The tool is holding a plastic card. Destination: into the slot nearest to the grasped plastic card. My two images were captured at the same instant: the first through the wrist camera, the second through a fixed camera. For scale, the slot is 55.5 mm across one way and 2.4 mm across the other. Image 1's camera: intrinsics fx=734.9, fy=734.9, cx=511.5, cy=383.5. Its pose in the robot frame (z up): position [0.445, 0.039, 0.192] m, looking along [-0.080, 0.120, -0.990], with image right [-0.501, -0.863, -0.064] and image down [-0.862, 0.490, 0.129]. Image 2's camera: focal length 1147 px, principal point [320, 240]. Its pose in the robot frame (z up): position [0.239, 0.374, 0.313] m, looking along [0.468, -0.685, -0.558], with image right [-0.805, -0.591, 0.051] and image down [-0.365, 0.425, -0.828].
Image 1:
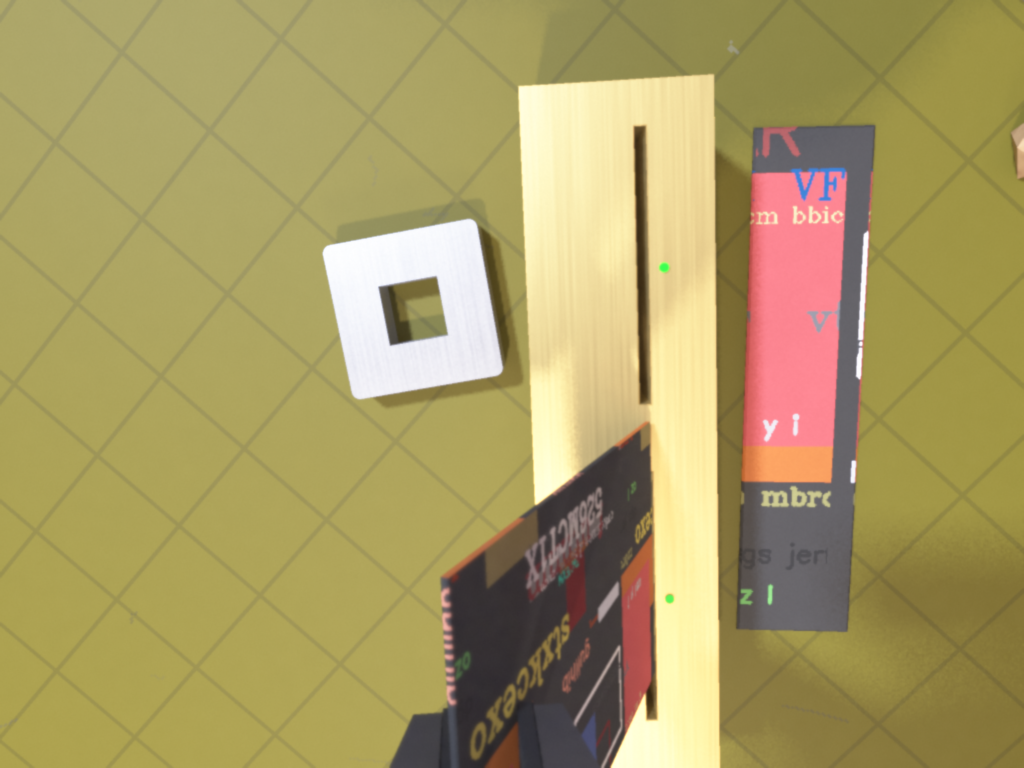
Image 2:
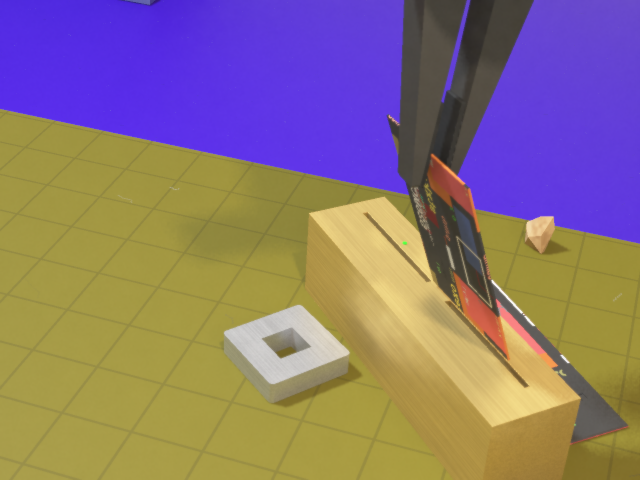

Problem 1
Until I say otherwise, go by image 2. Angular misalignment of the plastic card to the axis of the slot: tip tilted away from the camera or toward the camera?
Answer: away

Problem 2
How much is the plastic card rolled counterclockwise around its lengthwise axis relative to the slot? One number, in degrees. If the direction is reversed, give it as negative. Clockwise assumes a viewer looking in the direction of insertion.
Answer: 0

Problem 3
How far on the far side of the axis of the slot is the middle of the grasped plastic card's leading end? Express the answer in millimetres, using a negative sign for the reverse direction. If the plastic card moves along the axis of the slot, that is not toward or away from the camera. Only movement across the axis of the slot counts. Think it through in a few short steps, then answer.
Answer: Image 2: tip at [470, 318], slot at [485, 341]
Image 1: tip at [650, 549], slot at [649, 598]
Let g be the gap along the axis, d the offset away from image 2's camera, and s the offset to the right in image 2
s ≈ -7.2 mm
In image 2 it looks 7.6 mm out along the axis: 0.79 g + 0.62 d + 0.01 s = 7.6
In image 1 it looks -9.5 mm out along the axis: 0.41 g - 0.56 d + 0.72 s = -9.5
Solving: g = 2.3 mm, d = 9.4 mm
So: +9.4

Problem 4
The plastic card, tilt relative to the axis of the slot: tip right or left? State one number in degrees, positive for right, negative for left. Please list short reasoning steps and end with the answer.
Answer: Tip at [470, 318]
50 mm back along its center line: [445, 225]
If it were straight, that would be at [487, 209]
The difference has a component of 37.6 px left
At about 2.8 px/mm, that's 37.6 / 2.8 = 13.4 mm
Its rear end leans asin(13.4 / 50) = 16° that way, so its tip points right
So: +16
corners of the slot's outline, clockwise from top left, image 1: [641, 472], [652, 472], [657, 720], [646, 720]
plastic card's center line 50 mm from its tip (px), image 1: [572, 663]
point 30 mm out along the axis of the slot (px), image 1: [670, 671]
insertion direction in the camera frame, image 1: [0.06, -0.13, 0.99]
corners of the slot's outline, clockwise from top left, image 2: [445, 301], [450, 300], [529, 385], [524, 387]
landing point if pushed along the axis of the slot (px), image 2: [469, 323]
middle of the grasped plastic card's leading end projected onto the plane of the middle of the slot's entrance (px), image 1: [649, 545]
